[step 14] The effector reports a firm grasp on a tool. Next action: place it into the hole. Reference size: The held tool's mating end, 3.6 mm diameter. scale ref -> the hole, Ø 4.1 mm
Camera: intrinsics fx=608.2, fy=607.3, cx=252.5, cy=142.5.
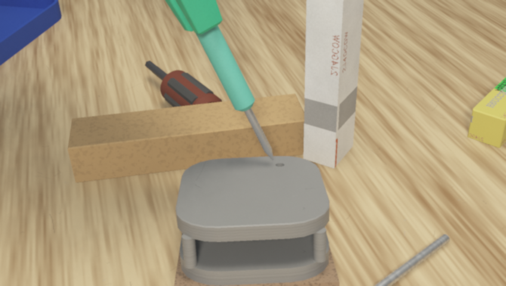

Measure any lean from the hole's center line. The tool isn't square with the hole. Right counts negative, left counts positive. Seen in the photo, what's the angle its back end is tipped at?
23°

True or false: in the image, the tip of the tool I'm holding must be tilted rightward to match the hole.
False

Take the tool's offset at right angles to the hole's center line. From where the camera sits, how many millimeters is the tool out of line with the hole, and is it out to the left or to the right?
3.1 mm, to the left

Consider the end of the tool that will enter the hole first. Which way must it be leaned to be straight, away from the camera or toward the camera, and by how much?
Toward the camera, 4°

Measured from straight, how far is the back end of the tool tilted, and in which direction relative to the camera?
4°, toward the camera
